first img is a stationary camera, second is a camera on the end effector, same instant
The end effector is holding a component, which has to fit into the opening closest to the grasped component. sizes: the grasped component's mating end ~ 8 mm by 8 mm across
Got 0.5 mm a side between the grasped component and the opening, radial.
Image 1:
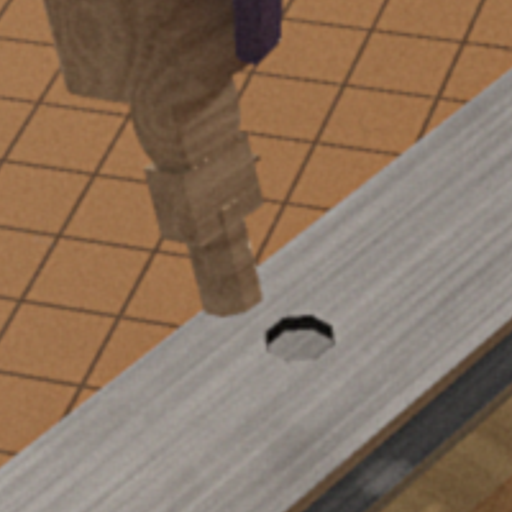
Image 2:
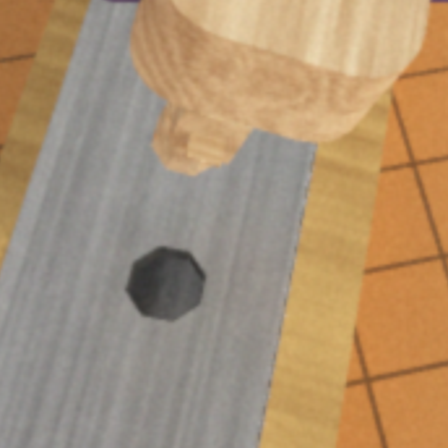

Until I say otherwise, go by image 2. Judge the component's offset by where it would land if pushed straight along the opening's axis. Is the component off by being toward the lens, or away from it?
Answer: Away from the lens, 11 mm.
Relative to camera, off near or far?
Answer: Far
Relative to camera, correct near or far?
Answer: Near
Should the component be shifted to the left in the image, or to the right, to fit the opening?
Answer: It should be shifted to the left.
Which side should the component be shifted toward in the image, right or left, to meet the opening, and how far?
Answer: Left, 4 mm
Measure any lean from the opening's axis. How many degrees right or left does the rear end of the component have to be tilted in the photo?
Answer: 13° left.
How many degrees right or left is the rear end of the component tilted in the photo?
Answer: 13° right.
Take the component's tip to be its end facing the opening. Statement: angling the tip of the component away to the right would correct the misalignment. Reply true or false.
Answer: true
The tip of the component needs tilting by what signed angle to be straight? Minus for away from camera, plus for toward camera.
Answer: +9°
